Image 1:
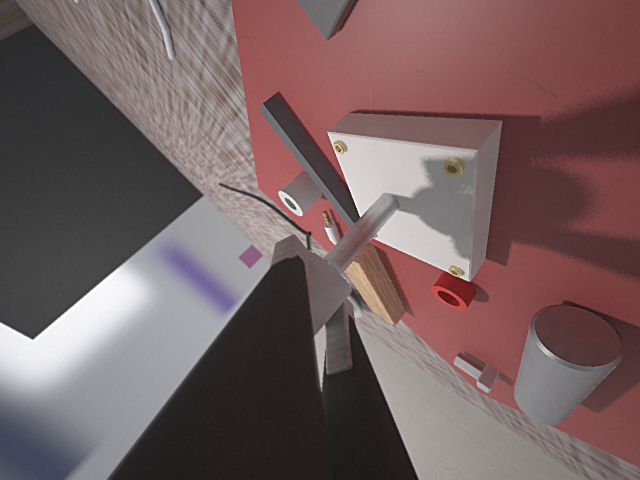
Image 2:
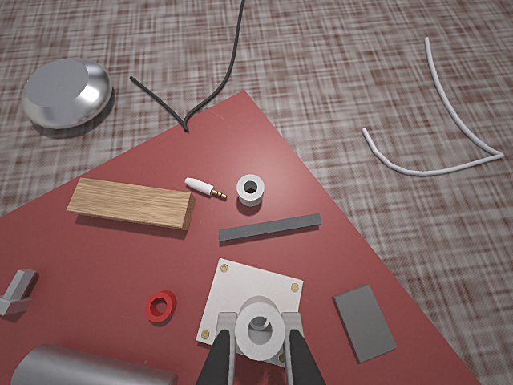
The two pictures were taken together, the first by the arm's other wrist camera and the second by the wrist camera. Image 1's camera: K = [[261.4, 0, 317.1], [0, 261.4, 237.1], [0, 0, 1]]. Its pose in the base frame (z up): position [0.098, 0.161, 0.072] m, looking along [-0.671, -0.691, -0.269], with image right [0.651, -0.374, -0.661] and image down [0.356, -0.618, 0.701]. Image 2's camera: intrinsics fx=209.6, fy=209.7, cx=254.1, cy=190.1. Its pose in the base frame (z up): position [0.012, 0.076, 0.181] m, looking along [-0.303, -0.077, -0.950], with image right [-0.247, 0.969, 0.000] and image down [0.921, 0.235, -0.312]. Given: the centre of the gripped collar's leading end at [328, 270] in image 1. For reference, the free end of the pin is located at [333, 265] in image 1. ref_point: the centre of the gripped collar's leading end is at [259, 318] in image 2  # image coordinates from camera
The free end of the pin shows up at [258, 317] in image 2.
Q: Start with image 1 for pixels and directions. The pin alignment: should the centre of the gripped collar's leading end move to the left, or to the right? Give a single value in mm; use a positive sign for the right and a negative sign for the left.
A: 0.1
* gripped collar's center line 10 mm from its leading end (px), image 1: [309, 291]
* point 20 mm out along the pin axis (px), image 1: [296, 307]
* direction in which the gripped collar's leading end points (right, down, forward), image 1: [0.66, -0.70, 0.27]
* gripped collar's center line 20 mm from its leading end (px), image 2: [259, 330]
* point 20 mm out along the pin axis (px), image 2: [259, 328]
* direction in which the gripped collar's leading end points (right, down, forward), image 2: [0.00, 0.32, 0.95]
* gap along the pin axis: 2.8 mm
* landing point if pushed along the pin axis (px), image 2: [258, 317]
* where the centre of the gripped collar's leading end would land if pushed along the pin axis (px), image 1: [333, 265]
